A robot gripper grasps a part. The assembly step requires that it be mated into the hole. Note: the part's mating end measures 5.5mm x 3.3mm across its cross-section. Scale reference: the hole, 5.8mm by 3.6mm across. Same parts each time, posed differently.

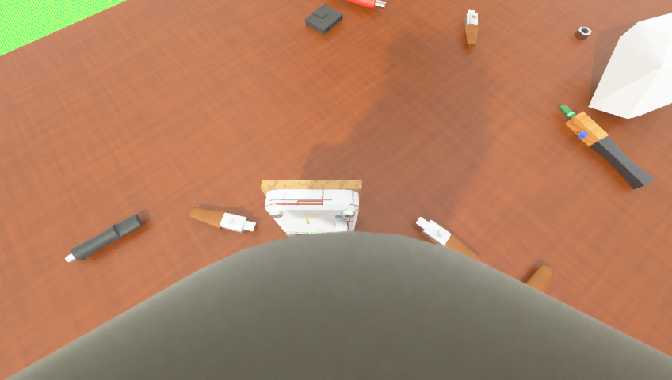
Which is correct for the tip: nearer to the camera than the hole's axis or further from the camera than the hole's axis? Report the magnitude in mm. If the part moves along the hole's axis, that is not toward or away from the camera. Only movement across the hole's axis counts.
0.0 mm
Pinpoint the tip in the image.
(341,219)
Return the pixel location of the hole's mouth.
(341,216)

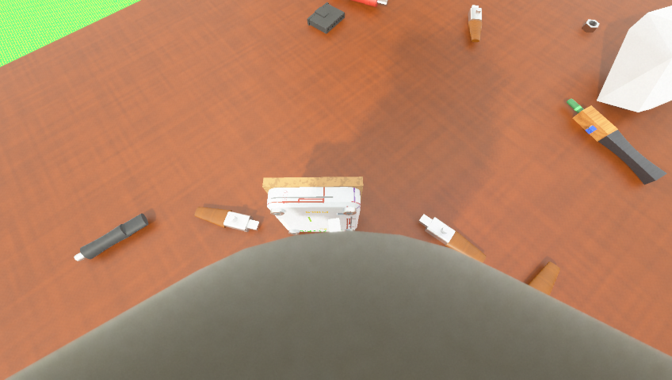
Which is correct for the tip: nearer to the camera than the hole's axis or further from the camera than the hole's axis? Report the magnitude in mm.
3.2 mm nearer
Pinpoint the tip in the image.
(333,219)
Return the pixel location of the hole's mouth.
(343,214)

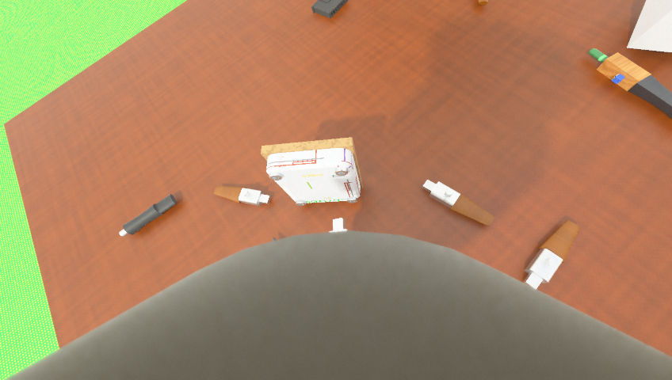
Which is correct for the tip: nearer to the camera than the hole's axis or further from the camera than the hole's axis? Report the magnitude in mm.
2.7 mm further
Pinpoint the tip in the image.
(339,219)
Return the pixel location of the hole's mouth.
(338,176)

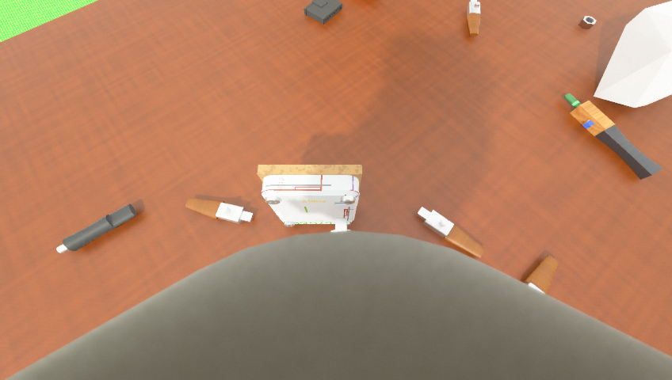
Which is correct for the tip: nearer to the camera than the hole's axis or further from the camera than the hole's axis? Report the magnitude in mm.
6.1 mm further
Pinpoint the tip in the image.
(340,218)
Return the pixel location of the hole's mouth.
(340,203)

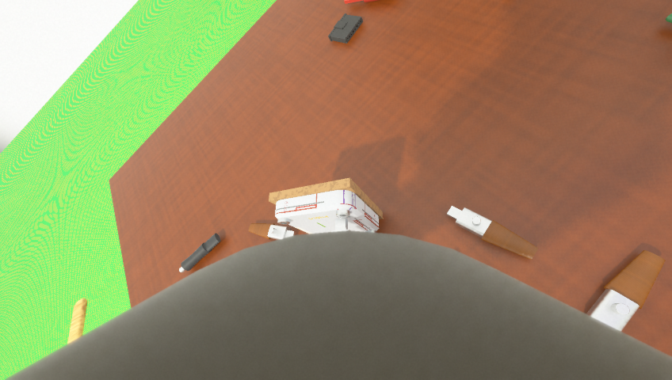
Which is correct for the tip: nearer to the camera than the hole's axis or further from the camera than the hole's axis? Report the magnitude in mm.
2.2 mm nearer
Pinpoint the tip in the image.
(341,219)
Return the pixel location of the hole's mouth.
(343,216)

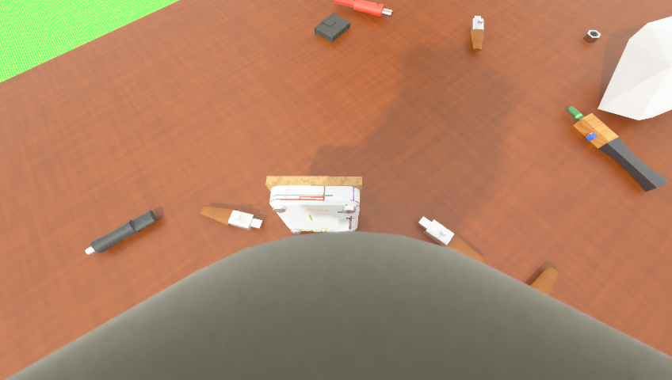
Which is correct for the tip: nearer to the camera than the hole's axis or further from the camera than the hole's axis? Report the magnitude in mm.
0.4 mm nearer
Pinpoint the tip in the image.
(345,220)
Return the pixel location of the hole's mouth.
(342,212)

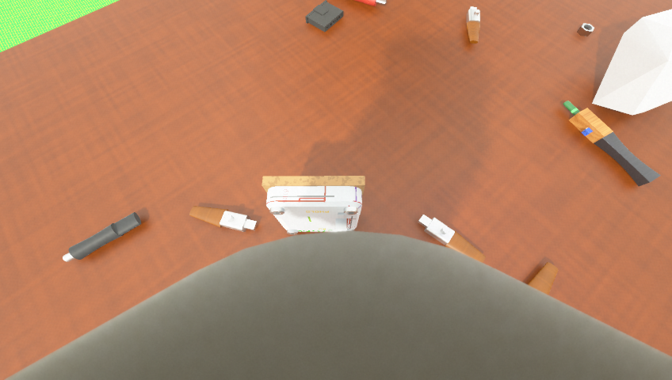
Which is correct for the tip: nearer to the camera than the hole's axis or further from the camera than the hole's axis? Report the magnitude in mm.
3.0 mm further
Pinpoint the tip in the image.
(341,219)
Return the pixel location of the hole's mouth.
(344,213)

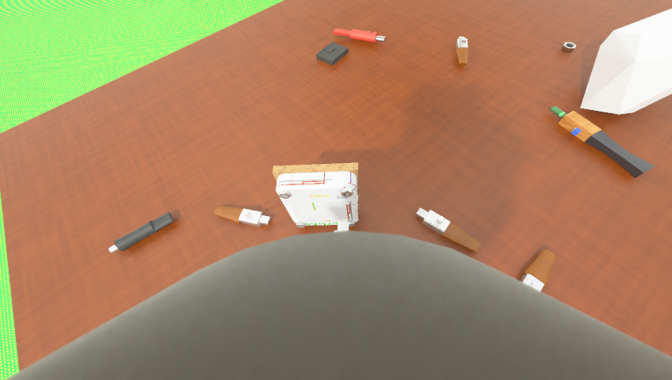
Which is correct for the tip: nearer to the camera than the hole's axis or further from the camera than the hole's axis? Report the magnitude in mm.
2.7 mm nearer
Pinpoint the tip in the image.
(343,222)
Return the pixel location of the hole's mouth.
(342,198)
